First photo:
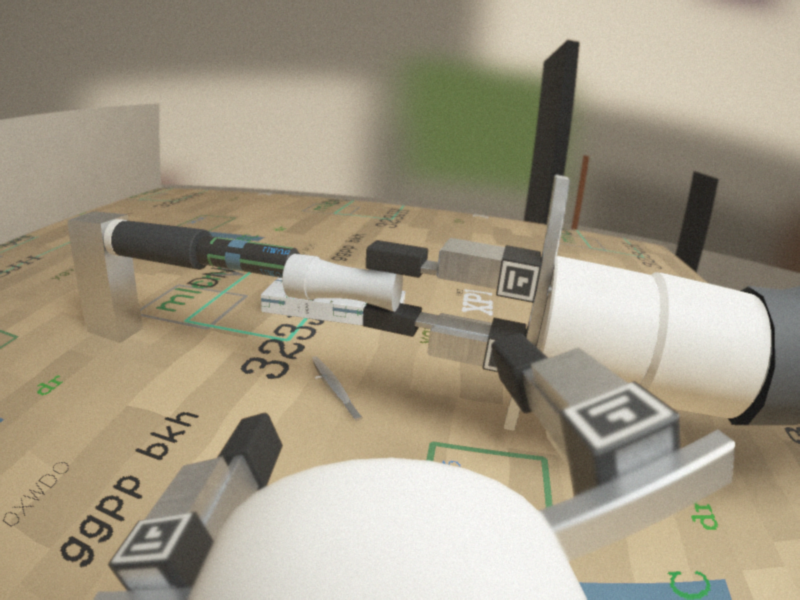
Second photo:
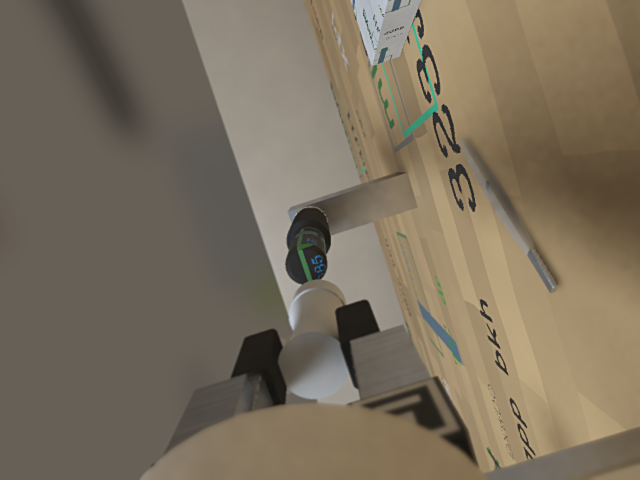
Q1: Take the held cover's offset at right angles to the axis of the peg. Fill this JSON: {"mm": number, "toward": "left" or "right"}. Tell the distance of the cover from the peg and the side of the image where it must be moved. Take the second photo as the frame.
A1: {"mm": 5.1, "toward": "left"}
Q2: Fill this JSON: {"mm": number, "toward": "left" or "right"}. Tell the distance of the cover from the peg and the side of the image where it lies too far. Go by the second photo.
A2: {"mm": 5.1, "toward": "right"}
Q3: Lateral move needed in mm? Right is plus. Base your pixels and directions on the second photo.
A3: -5.1 mm
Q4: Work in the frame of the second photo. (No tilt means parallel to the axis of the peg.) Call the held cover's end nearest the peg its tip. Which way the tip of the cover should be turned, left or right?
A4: It should be turned to the left.
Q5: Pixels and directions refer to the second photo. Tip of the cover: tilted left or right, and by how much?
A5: Right by 1.8°
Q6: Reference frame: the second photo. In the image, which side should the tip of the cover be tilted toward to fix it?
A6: Left
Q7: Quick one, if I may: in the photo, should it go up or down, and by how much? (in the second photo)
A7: Up, 15.4 mm
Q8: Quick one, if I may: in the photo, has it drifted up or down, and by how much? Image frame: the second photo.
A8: Down, 15.4 mm
